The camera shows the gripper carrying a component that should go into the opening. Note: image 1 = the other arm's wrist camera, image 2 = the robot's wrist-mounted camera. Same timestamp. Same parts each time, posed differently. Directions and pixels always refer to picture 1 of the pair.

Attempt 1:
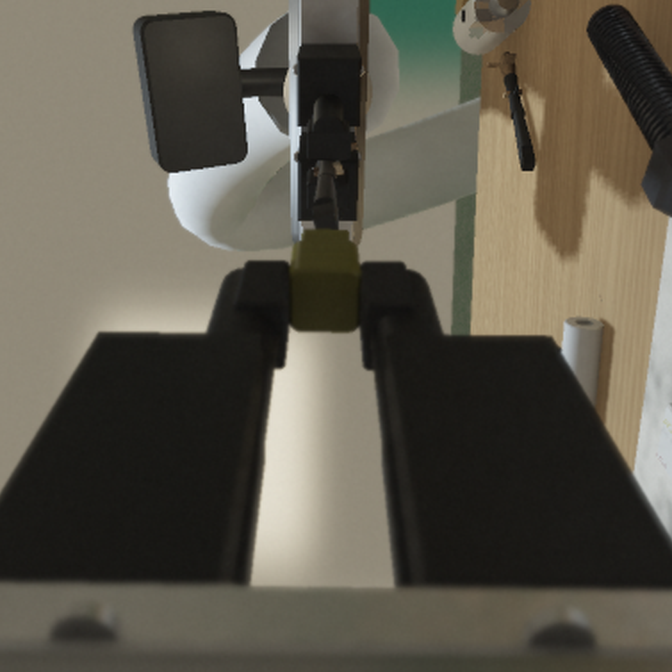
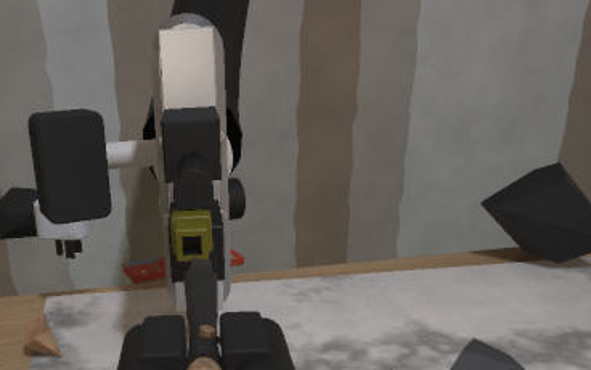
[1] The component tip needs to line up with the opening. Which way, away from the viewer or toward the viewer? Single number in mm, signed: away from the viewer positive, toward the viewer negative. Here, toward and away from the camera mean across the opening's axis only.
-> -2.0

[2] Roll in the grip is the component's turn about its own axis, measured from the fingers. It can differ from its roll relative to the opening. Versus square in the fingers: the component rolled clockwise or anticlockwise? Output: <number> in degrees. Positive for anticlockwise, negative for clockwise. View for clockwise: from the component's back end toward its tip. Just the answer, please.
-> -15

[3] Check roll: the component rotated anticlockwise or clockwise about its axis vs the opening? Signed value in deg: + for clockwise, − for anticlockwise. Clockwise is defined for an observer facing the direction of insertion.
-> 15

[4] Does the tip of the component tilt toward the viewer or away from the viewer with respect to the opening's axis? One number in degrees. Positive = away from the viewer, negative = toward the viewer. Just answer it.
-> 0
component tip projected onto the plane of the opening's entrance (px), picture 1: (325, 259)
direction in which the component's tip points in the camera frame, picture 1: [-0.02, 0.40, -0.92]
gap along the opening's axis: 20.0 mm

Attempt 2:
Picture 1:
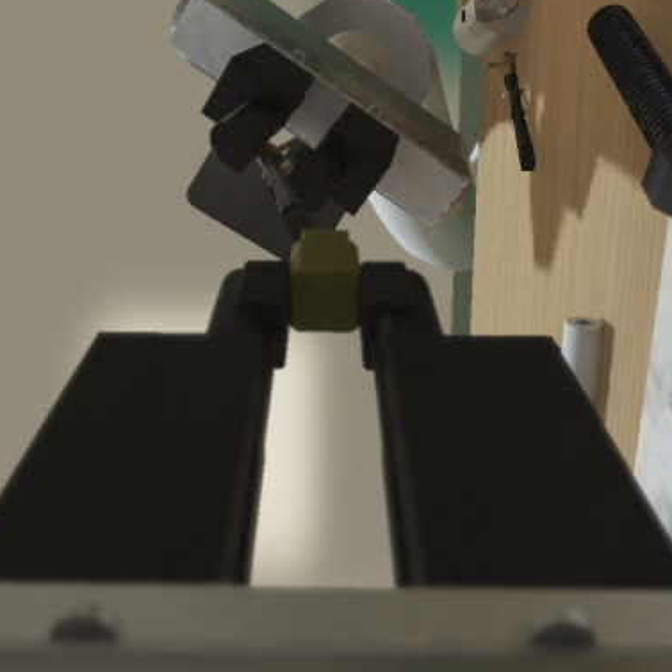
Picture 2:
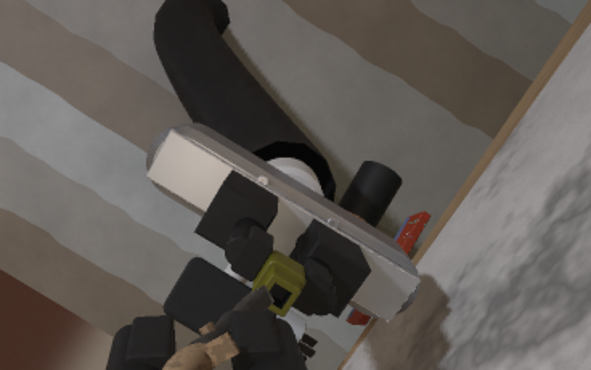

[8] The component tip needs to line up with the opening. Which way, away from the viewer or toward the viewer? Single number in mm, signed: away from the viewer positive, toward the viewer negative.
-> 0.1

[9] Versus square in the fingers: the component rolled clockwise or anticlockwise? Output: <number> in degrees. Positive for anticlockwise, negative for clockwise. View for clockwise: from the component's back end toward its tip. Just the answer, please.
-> 30

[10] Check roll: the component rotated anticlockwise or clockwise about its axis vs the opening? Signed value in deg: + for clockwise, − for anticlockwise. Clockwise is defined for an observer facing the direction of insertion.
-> 26
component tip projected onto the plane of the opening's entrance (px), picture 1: (301, 248)
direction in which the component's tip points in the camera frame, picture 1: [0.17, 0.40, -0.90]
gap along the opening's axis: 8.5 mm

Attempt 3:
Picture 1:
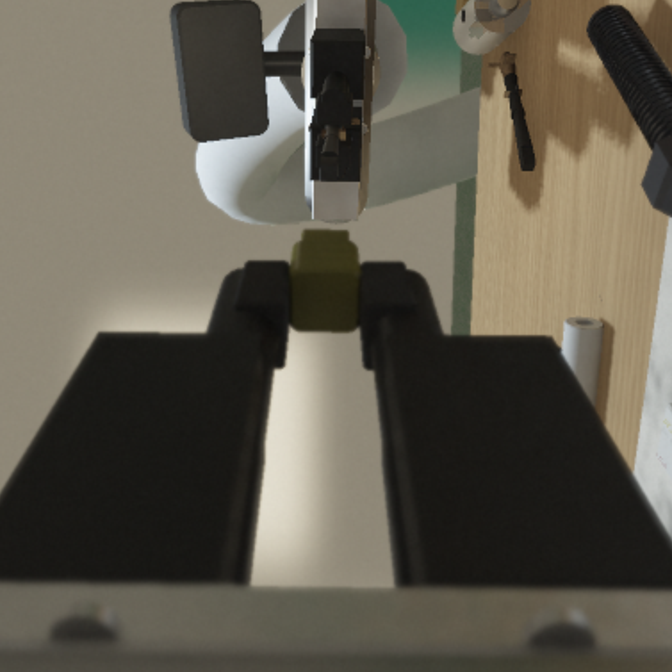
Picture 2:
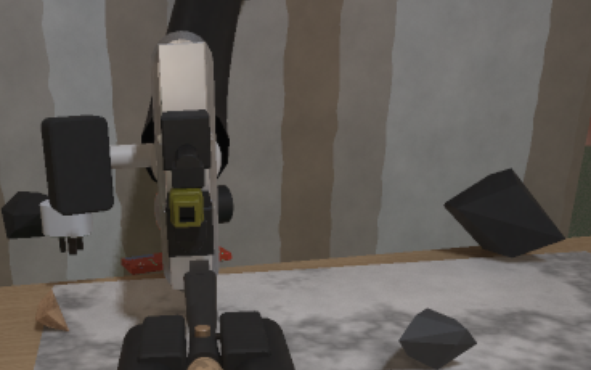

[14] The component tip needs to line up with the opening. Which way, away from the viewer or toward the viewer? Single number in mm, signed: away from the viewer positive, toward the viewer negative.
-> -2.5

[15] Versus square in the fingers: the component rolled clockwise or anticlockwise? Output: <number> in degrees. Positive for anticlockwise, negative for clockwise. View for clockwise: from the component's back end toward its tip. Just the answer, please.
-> 0

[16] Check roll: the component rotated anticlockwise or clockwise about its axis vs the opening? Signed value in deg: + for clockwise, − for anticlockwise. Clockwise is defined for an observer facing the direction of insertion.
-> -1

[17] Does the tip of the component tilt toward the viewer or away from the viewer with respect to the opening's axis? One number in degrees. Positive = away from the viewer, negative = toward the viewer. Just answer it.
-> 1
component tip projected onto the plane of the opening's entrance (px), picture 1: (328, 261)
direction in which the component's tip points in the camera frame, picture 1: [-0.05, 0.41, -0.91]
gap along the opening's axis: 65.7 mm

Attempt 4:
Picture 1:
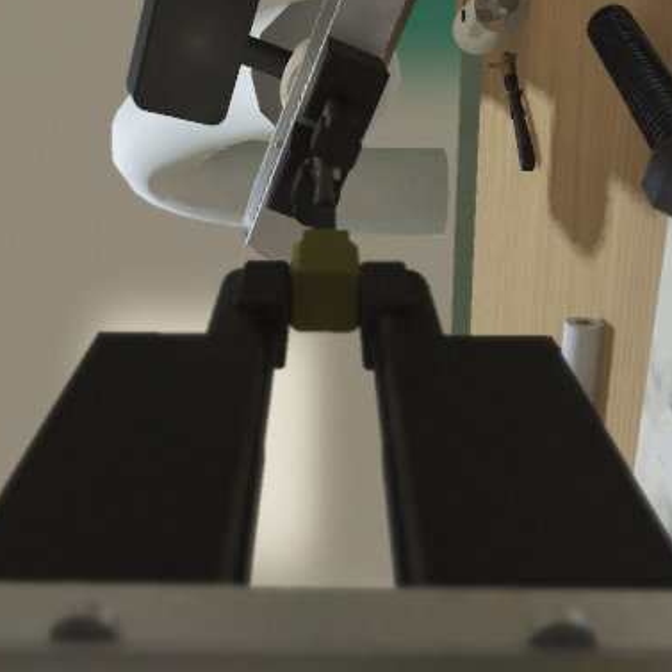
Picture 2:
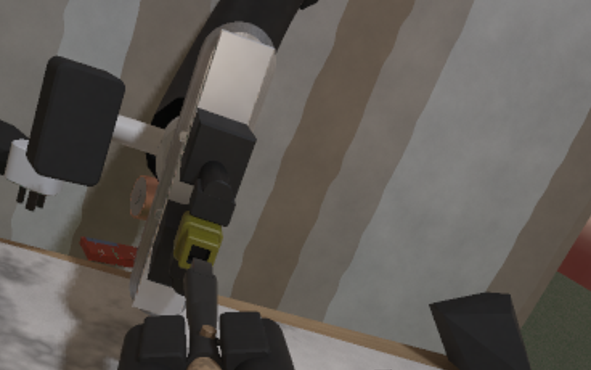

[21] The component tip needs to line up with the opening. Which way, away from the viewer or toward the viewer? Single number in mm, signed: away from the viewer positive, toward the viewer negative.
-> 0.0

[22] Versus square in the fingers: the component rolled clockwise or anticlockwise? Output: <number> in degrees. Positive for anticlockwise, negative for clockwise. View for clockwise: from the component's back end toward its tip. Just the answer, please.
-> -22

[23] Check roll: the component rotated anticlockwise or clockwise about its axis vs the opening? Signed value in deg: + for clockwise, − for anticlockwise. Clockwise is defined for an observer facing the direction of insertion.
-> 0

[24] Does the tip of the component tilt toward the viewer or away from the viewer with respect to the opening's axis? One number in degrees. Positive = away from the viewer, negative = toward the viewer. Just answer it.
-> 0
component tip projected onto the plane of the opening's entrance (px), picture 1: (323, 250)
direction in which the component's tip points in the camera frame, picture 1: [-0.01, 0.40, -0.92]
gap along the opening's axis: 11.2 mm
